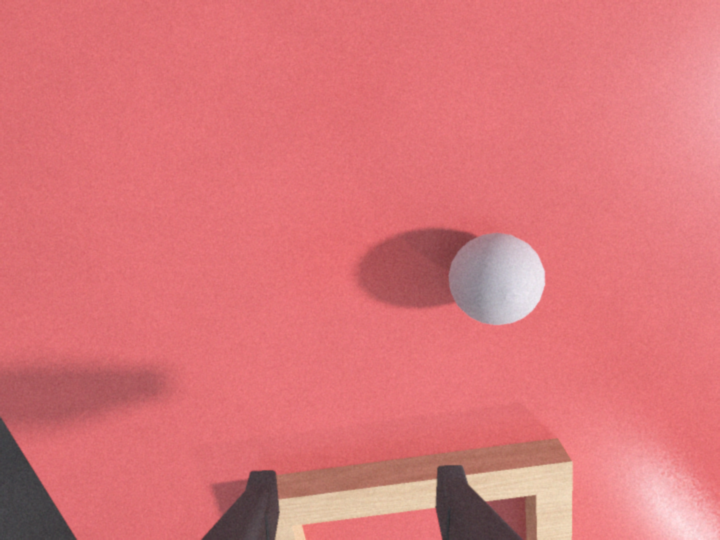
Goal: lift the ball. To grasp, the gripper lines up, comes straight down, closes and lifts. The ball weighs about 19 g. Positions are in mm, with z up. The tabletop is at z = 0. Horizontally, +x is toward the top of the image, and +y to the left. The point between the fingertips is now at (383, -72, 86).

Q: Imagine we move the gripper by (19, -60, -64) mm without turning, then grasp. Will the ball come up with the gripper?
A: No.

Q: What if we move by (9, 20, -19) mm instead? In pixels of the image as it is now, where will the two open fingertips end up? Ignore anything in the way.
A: (228, 432) and (372, 428)

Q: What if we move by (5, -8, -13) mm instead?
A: (305, 450) and (452, 447)

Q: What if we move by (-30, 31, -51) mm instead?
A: (228, 456) and (343, 453)

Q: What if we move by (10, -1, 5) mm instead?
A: (278, 479) and (444, 475)

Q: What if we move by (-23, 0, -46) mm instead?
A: (296, 450) and (414, 447)

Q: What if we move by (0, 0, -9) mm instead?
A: (281, 471) and (431, 467)

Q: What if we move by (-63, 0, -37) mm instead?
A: (298, 539) and (413, 535)
